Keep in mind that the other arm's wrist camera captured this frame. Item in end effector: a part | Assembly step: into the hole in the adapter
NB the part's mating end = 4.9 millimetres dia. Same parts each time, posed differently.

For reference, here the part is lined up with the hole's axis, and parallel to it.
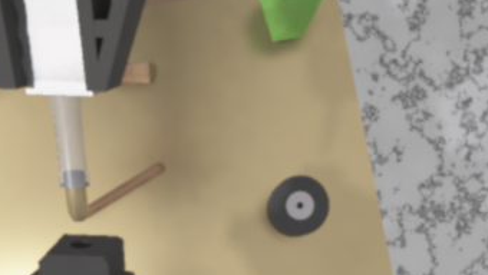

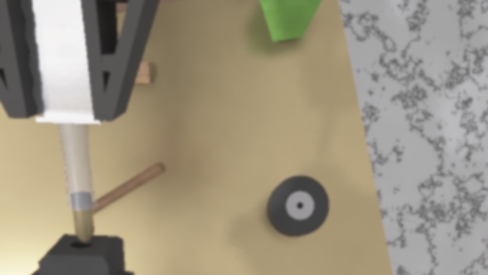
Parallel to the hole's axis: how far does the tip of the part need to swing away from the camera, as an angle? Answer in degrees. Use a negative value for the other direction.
0
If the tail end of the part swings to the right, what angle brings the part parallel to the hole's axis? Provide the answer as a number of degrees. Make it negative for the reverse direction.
0
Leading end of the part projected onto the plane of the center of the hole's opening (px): [85, 239]

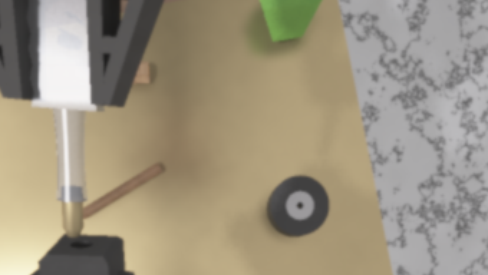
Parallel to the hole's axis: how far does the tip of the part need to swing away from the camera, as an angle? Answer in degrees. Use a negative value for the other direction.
7
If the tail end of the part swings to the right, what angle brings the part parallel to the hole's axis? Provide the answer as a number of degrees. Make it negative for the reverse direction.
-5
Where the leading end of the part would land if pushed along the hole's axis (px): [74, 247]

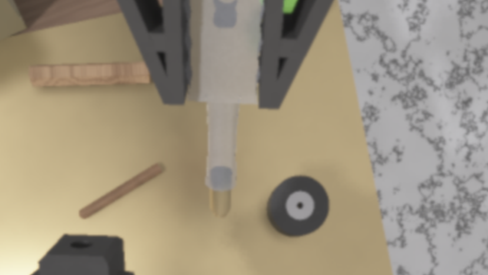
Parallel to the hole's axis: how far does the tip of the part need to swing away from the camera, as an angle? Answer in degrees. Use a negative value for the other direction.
-16
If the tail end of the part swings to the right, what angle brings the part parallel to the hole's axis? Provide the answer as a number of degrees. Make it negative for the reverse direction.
2
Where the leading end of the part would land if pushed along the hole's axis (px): [219, 247]

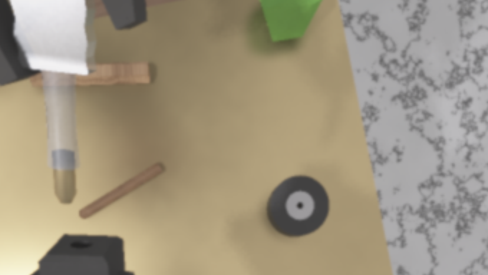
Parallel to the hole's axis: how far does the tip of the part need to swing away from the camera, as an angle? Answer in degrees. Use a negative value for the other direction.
-4
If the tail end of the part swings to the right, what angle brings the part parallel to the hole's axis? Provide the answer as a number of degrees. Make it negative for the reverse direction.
-3
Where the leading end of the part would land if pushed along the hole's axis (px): [71, 248]

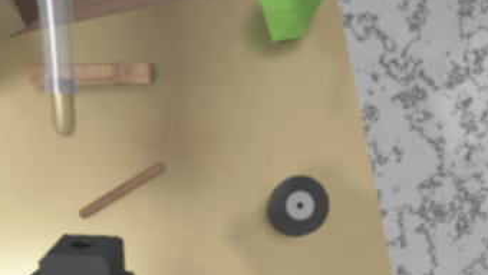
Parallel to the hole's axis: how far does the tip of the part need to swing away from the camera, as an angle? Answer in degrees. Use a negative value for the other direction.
4
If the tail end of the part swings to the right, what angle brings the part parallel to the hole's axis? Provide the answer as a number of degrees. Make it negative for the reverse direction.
-2
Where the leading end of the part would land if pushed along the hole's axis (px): [78, 248]

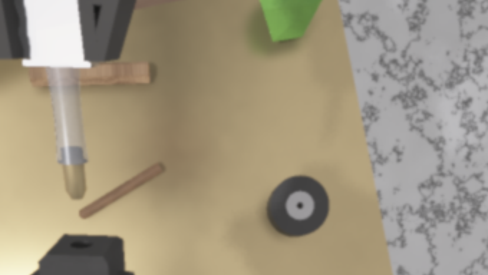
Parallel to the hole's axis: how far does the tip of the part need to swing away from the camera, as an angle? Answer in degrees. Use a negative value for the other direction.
0
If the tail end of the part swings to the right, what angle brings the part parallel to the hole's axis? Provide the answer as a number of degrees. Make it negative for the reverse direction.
0
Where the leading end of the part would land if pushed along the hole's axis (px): [82, 244]

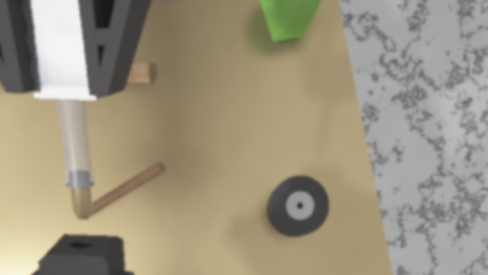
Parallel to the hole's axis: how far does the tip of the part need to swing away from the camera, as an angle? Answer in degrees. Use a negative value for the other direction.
0
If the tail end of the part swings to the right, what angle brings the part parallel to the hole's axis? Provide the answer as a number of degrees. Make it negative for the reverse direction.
0
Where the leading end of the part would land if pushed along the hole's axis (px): [85, 236]
